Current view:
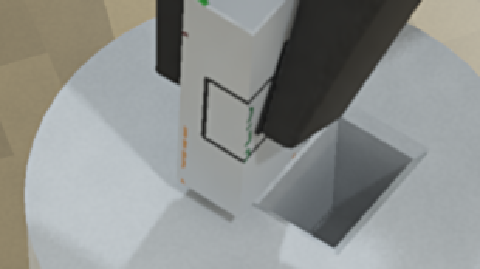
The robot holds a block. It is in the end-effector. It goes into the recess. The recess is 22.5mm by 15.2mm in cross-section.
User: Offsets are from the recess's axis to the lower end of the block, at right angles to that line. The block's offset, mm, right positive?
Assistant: -15.2 mm
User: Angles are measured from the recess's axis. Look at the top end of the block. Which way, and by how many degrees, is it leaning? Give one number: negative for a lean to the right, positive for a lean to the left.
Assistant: -2°
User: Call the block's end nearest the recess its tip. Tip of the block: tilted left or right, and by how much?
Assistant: Left by 2°
